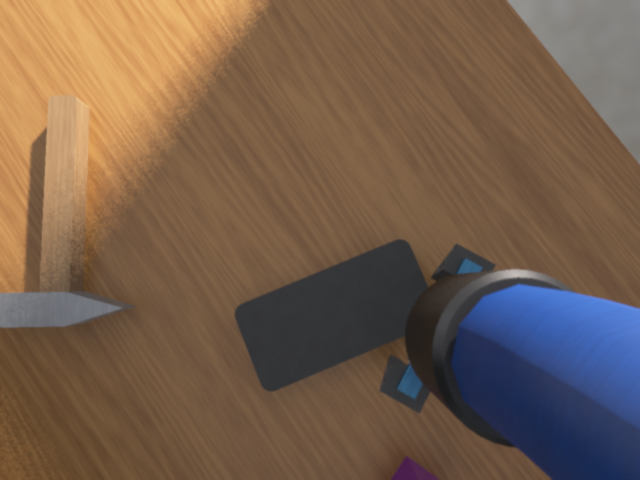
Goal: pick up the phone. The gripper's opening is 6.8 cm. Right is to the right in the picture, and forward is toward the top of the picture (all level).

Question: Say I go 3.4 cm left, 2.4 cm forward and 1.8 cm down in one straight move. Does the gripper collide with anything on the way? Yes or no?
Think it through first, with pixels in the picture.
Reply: Path of the gripper's tip: [415, 318] to [369, 287]
Height above the table: 0.7 cm to -1.0 cm
After 0.9 cm, a finger hits the phone at [421, 271].
Answer: Yes
